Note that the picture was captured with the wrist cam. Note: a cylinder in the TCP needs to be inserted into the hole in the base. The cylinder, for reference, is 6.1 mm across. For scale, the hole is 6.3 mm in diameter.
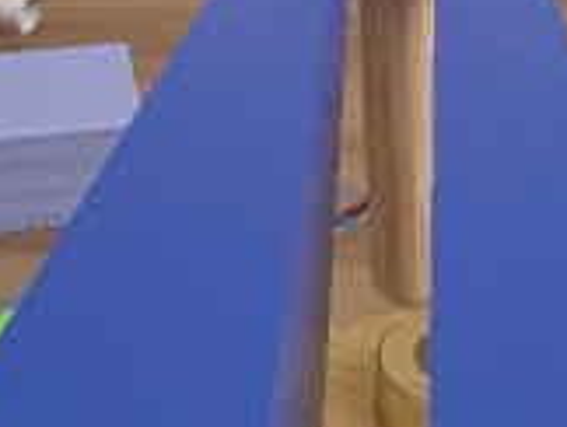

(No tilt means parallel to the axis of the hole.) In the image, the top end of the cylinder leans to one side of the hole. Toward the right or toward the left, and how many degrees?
Toward the left, 4°
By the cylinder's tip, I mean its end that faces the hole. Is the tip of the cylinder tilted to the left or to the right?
The tip is tilted to the right.
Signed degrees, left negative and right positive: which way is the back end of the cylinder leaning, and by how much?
-4°
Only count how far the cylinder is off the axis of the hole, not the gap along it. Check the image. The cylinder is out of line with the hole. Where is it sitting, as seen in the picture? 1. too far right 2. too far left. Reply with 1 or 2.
2
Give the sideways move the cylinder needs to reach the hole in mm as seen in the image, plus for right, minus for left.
+3.7 mm
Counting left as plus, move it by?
-3.7 mm
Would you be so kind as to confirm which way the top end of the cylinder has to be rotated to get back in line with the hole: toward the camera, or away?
Away
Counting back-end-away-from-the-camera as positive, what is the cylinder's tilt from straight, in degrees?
-2 degrees
